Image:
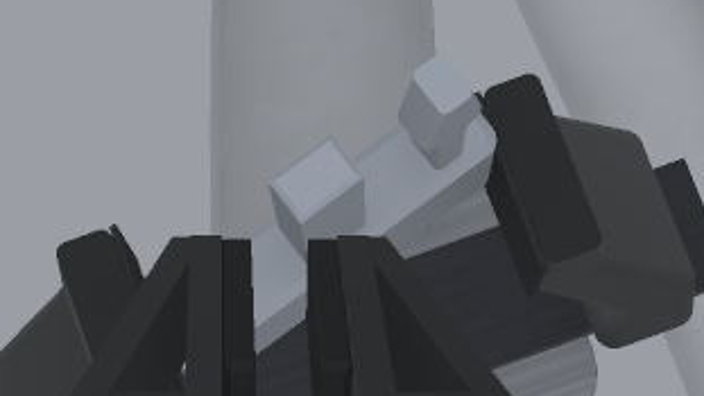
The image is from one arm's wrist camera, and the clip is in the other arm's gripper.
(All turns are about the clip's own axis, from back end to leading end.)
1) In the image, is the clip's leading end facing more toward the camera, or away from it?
toward
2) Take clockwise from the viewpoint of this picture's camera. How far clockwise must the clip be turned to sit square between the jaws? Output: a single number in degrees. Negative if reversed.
16.7
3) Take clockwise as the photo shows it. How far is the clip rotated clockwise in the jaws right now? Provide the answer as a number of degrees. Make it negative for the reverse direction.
-16.7
